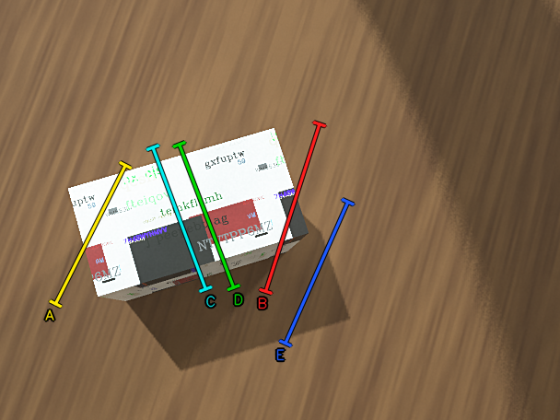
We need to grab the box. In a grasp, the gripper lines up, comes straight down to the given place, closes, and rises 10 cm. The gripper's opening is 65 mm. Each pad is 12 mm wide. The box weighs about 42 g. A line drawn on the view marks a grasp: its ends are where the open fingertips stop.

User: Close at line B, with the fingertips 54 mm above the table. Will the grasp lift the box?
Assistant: No.
